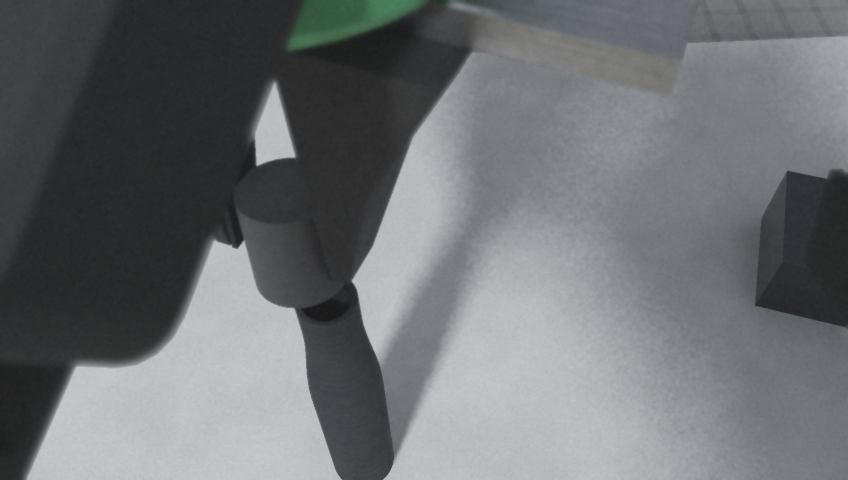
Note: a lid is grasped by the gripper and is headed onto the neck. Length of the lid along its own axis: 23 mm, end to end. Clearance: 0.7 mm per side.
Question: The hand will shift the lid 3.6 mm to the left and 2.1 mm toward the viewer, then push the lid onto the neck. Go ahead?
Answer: No. That move goes the wrong way. Swing the lid's rear end 3° to the left and 10° toward the viewer, pivoting on its bottom. Shift the lid 3.6 mm to the right and 2.1 mm toward the viewer. Then guide it straight on.
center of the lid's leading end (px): (302, 274)
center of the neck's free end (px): (325, 298)
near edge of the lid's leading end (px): (310, 307)
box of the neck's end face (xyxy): [293, 271, 357, 326]
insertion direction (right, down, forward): [0.02, 0.59, 0.81]
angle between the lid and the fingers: 5°
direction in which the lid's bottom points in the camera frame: [0.03, 0.72, 0.69]
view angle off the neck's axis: 33°
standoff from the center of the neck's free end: 8.2 mm
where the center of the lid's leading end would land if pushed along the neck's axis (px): (307, 294)
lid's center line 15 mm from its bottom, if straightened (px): (290, 231)
